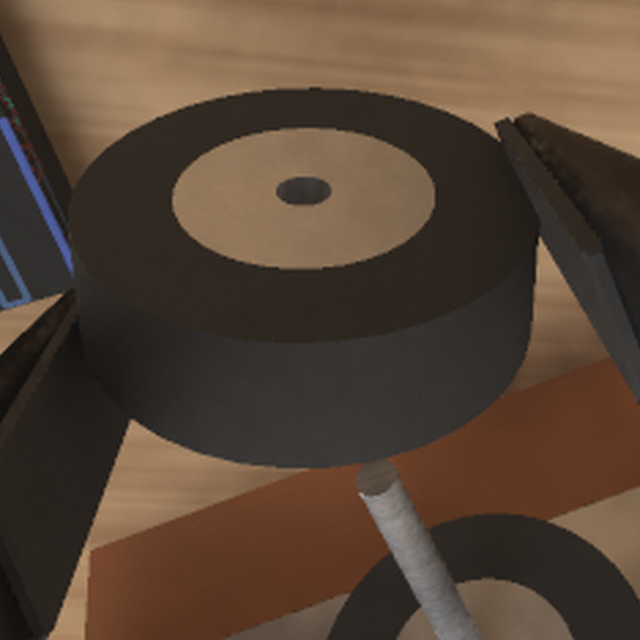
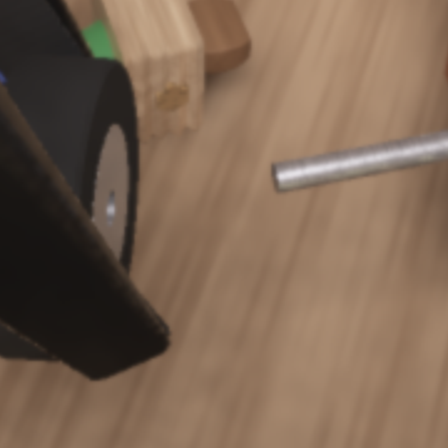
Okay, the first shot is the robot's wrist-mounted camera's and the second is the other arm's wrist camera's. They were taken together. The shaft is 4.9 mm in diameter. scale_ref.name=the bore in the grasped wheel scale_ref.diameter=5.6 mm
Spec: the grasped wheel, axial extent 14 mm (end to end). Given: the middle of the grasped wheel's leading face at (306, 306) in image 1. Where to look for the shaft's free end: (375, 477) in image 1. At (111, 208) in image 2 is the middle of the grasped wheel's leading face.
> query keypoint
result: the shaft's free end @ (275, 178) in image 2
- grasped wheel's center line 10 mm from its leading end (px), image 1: (304, 225)
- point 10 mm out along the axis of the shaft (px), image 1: (346, 420)
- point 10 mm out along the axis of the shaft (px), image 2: (213, 190)
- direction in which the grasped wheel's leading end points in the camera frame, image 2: [1.00, 0.04, -0.07]
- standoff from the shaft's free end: 26.0 mm
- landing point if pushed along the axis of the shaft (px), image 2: (272, 177)
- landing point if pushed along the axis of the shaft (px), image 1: (386, 461)

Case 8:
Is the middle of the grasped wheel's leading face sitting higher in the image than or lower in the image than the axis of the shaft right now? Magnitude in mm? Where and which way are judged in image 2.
higher, 0.3 mm

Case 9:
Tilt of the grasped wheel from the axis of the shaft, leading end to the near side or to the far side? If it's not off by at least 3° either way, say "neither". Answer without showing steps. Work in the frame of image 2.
near side

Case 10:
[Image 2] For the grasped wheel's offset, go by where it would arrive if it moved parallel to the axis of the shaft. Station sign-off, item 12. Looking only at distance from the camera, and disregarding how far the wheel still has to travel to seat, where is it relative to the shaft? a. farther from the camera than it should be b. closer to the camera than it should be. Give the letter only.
a

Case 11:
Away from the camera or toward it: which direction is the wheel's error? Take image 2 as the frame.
Away from the camera.

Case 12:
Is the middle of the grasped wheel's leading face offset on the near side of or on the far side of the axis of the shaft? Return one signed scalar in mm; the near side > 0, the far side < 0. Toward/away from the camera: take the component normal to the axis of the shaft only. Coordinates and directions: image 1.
-1.2

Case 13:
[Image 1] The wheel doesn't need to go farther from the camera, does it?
No, it doesn't.
